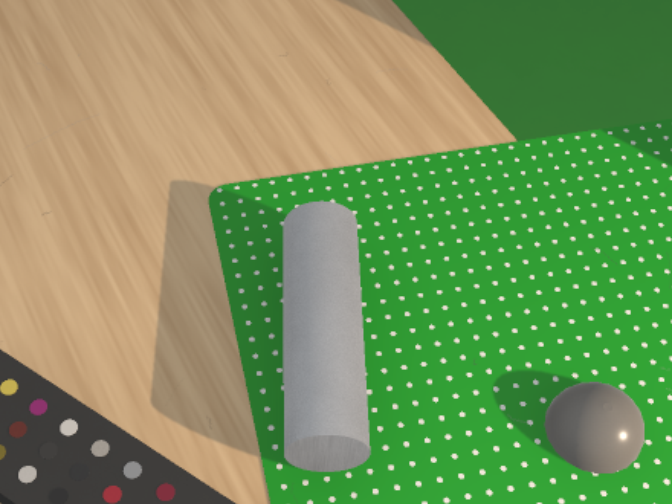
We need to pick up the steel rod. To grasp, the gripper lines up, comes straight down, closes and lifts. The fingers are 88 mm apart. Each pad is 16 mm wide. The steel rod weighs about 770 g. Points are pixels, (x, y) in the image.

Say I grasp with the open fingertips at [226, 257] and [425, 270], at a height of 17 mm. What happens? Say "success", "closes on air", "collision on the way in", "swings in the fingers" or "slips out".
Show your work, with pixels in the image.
Way in: clear.
The fingers overlap it by 17 mm from their tips.
Width at the pads: 34 mm
Once gripped, the pads press on it about 5° from head-on.
Weight: about 770 g
Center of mass: [323, 330], 35 mm horizontally from the middle of where it's gripped
That's more twist than the pads can resist.
Answer: swings in the fingers
